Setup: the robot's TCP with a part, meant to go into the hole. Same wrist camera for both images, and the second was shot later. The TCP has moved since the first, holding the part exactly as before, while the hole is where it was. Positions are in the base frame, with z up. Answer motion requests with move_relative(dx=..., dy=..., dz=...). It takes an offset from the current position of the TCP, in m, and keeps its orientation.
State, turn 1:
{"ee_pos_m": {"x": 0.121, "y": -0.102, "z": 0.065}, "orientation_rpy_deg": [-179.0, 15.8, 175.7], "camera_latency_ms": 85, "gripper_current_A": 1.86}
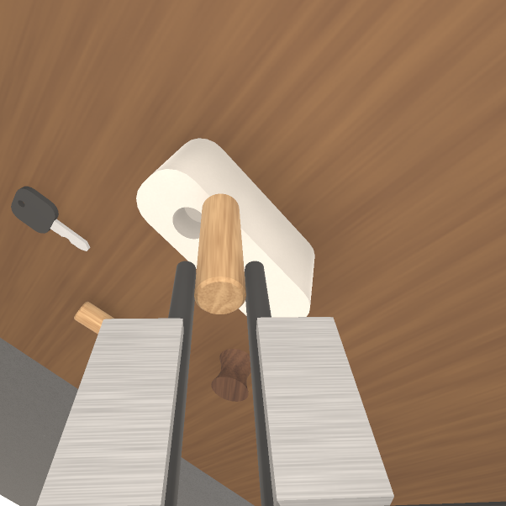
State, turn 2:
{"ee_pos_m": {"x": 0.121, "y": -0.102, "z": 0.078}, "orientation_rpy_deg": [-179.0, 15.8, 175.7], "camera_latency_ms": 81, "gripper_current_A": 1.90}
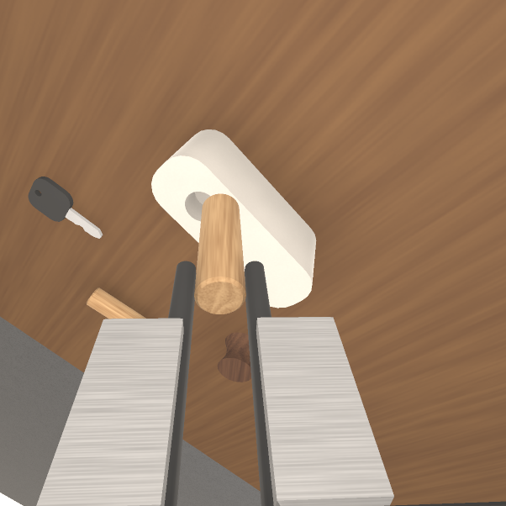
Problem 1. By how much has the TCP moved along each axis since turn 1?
{"x": 0.000, "y": 0.000, "z": 0.013}
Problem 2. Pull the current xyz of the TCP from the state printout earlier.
{"x": 0.121, "y": -0.102, "z": 0.078}
